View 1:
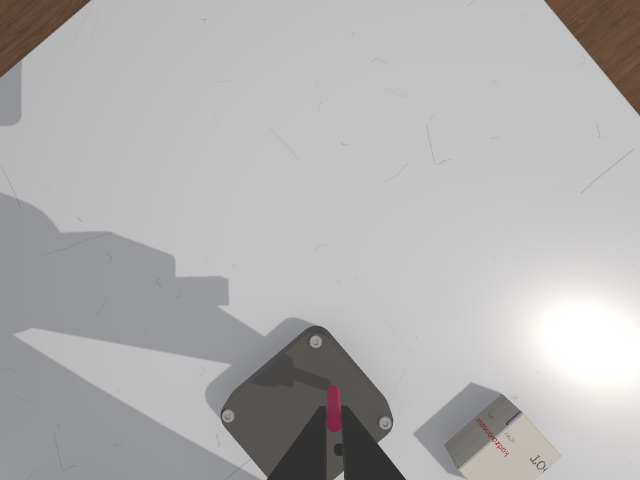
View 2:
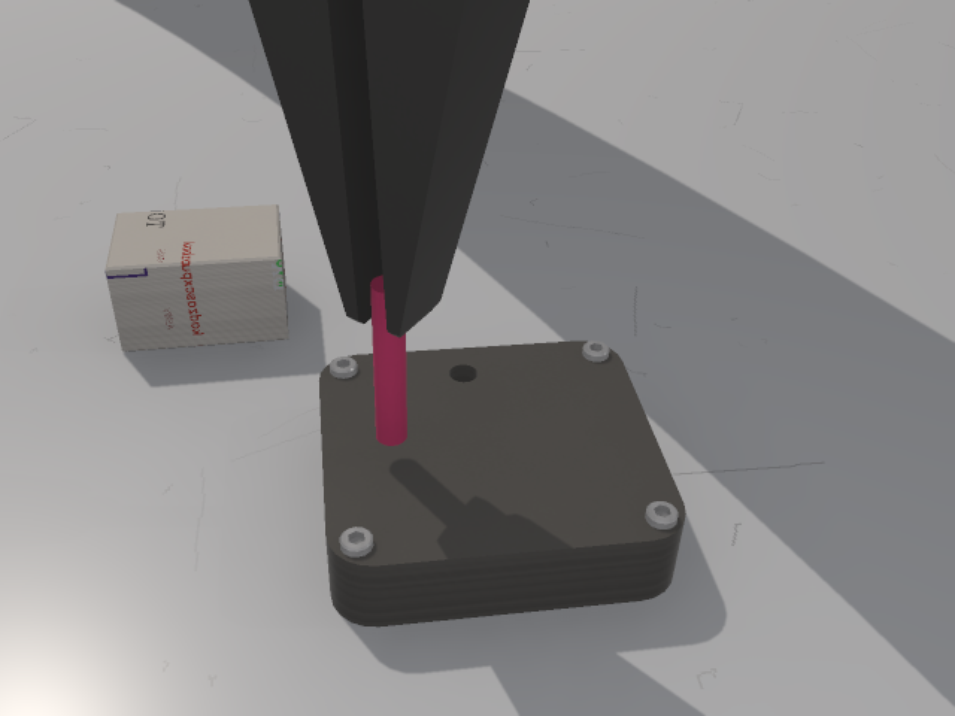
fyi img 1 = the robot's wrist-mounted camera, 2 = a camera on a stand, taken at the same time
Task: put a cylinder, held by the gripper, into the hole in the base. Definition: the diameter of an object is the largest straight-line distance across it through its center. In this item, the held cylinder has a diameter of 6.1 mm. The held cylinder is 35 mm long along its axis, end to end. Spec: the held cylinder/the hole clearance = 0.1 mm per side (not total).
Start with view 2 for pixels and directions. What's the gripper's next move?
Shift the cylinder 14.8 mm to the right and 27.5 mm further from the camera. Then slide it straight in.
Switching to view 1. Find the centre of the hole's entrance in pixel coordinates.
(339, 449)
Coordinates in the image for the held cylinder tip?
(333, 391)
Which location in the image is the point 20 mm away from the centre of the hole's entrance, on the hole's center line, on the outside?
(340, 472)
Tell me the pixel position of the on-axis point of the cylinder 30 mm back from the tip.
(333, 418)
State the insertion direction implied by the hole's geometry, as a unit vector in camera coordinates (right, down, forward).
[0.02, -0.01, 1.00]
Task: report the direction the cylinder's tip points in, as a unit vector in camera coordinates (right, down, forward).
[0.02, -0.01, 1.00]
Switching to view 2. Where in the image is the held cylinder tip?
(391, 435)
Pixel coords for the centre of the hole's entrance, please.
(463, 373)
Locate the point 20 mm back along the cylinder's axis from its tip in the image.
(389, 353)
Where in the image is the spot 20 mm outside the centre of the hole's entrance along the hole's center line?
(465, 297)
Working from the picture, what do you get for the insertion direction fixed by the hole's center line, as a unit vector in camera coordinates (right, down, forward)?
[-0.03, 0.80, 0.59]
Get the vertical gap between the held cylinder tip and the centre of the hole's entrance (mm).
5.7 mm
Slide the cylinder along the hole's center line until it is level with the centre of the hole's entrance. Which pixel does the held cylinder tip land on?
(392, 457)
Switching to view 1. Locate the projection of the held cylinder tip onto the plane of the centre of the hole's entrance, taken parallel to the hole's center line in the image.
(333, 387)
